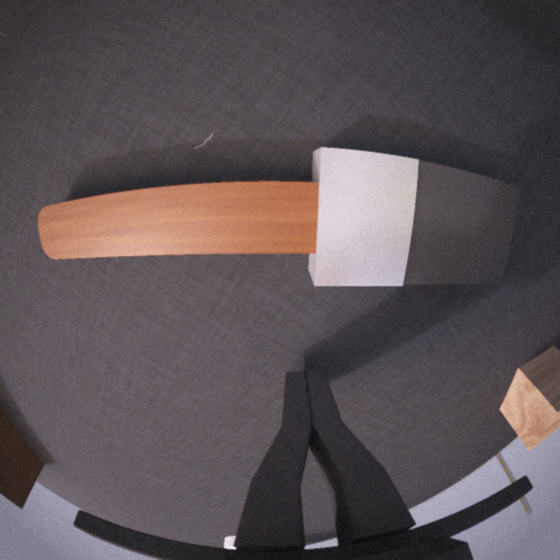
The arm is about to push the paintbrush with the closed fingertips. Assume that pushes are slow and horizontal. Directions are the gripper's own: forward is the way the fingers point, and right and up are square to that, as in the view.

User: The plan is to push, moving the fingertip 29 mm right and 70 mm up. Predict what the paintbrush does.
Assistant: It slides, and turns counterclockwise by about 20° (seen from above).

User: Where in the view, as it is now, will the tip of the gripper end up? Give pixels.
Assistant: (410, 193)

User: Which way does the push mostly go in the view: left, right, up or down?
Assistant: up

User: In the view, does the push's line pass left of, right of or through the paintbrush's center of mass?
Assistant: Right of it
